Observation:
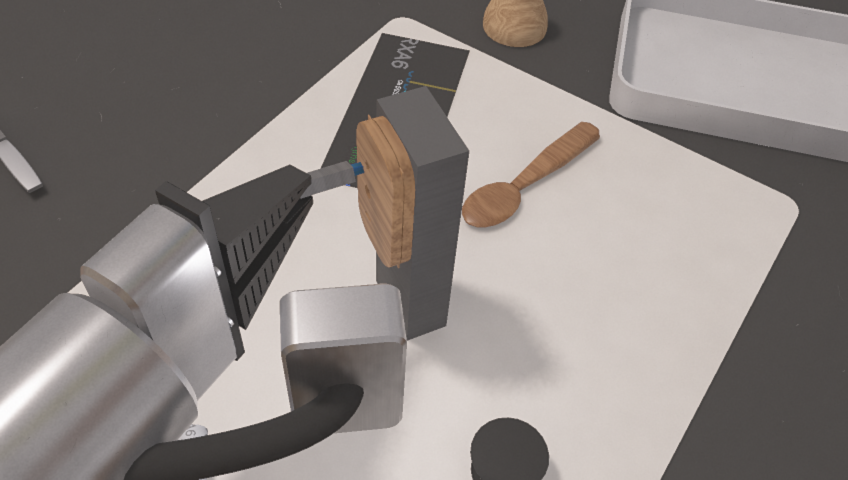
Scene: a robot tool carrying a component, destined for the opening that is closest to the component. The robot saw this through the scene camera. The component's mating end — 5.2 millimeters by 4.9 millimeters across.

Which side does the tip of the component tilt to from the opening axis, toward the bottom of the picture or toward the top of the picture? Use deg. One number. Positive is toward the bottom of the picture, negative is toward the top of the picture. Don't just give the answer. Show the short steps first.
Tip at (362, 167)
20 mm back along its center line: (318, 181)
If it were straight, that would be at (318, 181)
The difference has a component of 0.0 px toward the bottom of the picture
At about 2.39 px/mm, that's 0.0 / 2.39 = 0.0 mm
Its tail end leans asin(0.0 / 20) = 0° that way
Final answer: 0
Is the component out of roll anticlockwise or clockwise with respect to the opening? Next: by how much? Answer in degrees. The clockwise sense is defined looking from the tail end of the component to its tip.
Can't tell exactly from this view: probably between 7° clockwise and 31° anticlockwise. A closer look or another angle would help.
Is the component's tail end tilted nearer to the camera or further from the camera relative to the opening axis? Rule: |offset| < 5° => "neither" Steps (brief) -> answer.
Tip at (362, 167)
20 mm back along its center line: (318, 181)
If it were straight, that would be at (318, 181)
The difference has a component of 0.0 px nearer to the camera
At about 0.47 px/mm, that's 0.0 / 0.47 = 0.0 mm
Its tail end leans asin(0.0 / 20) = 0° that way
Final answer: neither
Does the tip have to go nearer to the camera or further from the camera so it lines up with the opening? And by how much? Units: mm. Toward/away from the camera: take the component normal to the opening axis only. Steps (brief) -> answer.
Tip at (362, 167), opening at (367, 166)
Gap along the axis ≈ 2.4 mm
Pushed straight in, it lands at (367, 166)
Its miss has a component of 0.0 px nearer to the camera
Scale that way ≈ 0.6 px/mm
Offset = 0.0 / 0.6 = 0.0 mm
Final answer: 0.0 mm
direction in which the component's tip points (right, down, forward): [0.91, -0.30, 0.29]
